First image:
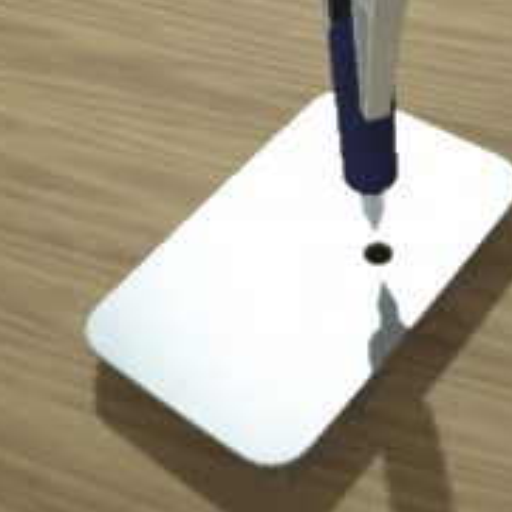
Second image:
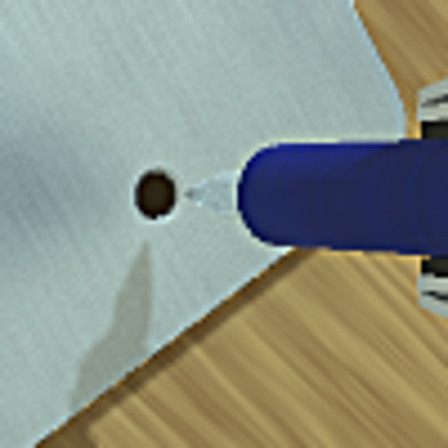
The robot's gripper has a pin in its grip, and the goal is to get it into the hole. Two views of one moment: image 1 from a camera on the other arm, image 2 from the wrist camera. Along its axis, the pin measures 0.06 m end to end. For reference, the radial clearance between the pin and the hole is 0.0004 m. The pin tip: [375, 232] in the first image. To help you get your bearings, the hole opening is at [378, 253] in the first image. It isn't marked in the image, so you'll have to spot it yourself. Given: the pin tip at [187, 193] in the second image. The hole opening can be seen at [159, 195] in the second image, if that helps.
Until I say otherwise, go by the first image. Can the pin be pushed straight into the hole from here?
Yes. It's lined up and straight, so guide it straight in.
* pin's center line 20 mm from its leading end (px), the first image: [370, 172]
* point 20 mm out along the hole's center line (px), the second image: [247, 197]
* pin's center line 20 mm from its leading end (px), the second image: [283, 195]
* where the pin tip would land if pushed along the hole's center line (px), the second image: [158, 193]
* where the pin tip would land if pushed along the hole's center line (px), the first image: [377, 252]
